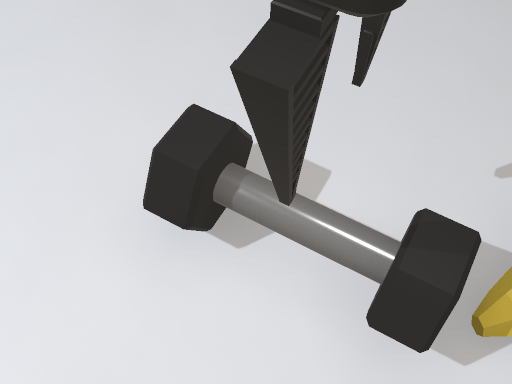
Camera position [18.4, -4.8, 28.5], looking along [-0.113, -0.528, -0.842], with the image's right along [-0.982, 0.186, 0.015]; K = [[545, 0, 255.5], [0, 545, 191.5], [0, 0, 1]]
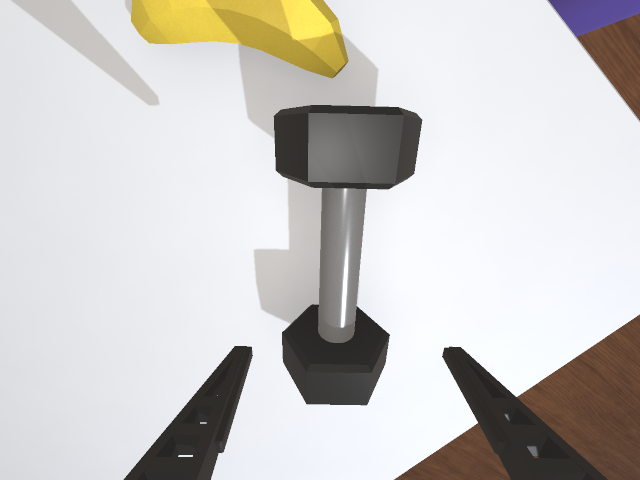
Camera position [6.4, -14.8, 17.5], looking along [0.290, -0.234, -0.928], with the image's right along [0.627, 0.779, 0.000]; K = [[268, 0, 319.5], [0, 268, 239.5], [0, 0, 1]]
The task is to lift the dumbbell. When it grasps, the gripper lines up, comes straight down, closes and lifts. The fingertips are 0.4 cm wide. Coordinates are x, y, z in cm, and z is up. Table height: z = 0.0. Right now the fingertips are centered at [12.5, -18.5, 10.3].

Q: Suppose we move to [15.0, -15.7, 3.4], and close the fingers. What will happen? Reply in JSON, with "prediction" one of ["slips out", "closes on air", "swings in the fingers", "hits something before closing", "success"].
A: {"prediction": "hits something before closing"}
